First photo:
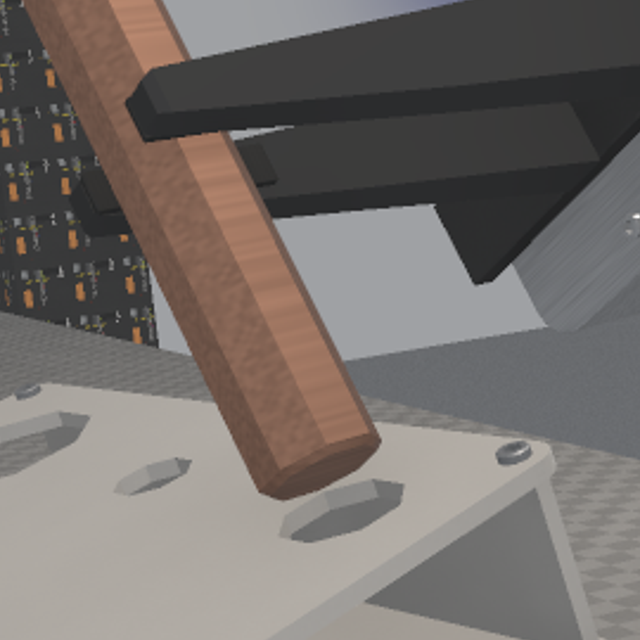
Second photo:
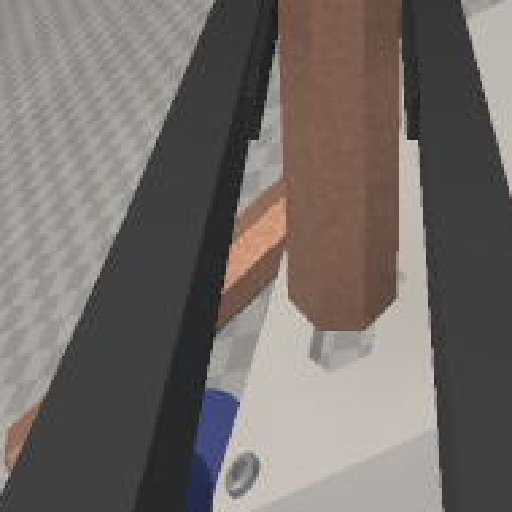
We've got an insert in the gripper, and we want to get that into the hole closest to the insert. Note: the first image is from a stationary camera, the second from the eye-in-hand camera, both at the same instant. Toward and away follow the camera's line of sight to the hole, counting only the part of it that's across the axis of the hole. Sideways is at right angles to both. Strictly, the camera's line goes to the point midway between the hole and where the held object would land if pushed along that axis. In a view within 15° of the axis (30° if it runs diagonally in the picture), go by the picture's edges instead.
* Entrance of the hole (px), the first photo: (341, 510)
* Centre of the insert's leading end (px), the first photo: (324, 473)
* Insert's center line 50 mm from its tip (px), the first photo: (184, 187)
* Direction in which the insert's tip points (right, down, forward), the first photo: [0.45, 0.87, -0.20]
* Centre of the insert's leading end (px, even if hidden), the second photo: (343, 280)
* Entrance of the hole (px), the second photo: (357, 314)
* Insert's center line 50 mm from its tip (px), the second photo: (340, 36)
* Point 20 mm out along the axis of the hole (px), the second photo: (299, 215)
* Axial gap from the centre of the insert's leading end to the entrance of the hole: 6 mm
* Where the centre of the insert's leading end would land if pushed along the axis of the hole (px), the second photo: (361, 311)
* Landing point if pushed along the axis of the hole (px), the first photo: (337, 510)
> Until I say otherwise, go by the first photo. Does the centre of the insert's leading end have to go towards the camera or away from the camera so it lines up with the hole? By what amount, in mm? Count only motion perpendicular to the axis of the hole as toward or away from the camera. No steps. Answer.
Towards, 1 mm
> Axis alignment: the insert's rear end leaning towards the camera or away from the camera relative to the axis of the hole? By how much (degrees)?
Away, 33.4 deg
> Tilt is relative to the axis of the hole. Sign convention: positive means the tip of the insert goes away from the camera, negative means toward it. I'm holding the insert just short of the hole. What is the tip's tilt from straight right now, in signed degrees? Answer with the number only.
-33.4
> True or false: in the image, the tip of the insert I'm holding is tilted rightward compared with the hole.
True
